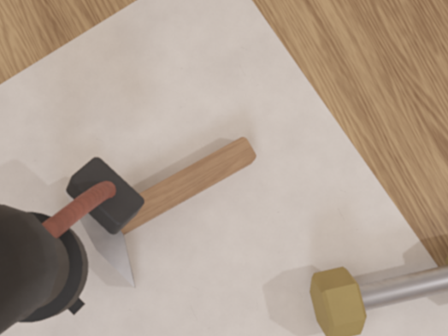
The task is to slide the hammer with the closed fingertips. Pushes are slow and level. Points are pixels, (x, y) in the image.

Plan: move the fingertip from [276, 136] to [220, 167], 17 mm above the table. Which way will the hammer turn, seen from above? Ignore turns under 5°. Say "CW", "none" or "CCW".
none
